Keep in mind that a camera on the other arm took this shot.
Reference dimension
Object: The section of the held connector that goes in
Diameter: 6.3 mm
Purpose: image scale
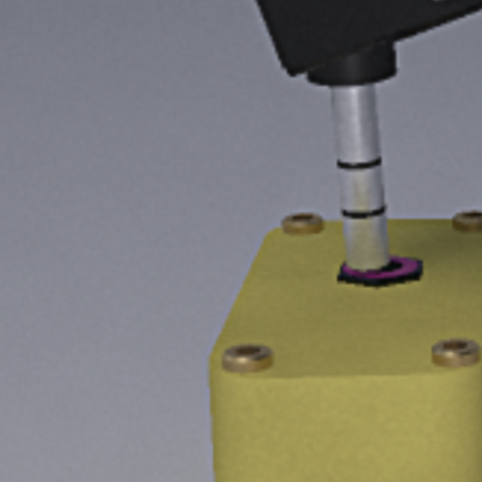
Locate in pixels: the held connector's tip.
(368, 268)
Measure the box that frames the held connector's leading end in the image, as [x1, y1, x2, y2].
[353, 262, 384, 273]
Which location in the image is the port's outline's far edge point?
(380, 260)
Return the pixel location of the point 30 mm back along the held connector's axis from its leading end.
(351, 74)
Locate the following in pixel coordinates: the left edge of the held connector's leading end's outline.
(353, 269)
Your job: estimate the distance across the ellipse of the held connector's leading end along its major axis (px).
31 px
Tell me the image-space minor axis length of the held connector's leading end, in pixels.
10 px
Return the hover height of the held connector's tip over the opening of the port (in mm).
0.3 mm
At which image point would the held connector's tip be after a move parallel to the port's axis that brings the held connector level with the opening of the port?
(368, 270)
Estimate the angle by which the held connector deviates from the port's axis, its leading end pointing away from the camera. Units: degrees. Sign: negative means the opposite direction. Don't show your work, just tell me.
3.6
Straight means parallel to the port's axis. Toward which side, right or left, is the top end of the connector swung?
left
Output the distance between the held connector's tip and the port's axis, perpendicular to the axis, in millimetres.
2.3 mm
